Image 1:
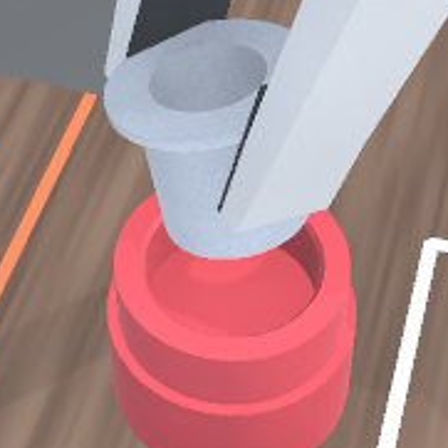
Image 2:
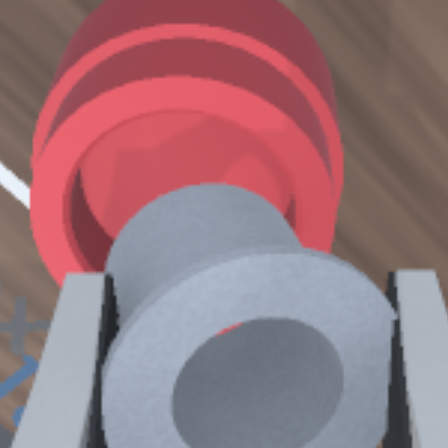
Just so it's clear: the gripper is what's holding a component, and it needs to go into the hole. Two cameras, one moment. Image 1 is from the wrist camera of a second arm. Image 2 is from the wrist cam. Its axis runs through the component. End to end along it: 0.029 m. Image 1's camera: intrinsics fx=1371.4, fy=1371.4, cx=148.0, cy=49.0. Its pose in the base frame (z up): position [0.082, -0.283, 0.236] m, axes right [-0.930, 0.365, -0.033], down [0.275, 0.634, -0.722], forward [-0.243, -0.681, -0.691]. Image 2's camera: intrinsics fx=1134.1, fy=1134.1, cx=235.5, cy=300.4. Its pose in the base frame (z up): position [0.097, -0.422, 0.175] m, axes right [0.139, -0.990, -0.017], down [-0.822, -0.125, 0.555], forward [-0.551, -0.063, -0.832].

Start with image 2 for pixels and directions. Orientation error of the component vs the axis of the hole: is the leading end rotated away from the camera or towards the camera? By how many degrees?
Away, 5°
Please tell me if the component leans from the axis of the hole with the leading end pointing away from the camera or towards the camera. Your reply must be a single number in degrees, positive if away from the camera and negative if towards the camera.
5
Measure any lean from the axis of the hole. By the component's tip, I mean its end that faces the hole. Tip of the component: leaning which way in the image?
Left
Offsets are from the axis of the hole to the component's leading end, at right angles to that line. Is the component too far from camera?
Yes
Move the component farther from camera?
No
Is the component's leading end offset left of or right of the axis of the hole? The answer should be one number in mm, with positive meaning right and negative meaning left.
3.5
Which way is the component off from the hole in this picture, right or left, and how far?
Right, 3.5 mm
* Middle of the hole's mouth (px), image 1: x=231, y=259
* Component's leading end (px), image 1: x=237, y=208
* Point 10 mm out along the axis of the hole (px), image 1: x=232, y=225
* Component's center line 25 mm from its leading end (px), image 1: x=212, y=95
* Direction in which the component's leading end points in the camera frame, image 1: [0.21, 0.83, 0.52]
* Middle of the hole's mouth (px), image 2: x=182, y=220
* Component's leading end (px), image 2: x=202, y=274
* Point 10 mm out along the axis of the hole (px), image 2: x=178, y=257
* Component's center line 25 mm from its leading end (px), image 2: x=250, y=375
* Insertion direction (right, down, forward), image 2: [0.02, -0.55, 0.83]
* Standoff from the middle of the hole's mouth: 9.2 mm
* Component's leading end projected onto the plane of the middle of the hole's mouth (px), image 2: x=205, y=239
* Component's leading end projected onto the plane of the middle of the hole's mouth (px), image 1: x=237, y=241
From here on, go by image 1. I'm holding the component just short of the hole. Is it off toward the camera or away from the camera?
It's off away from the camera.
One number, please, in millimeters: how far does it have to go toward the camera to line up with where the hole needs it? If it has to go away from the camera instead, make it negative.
+4.4 mm
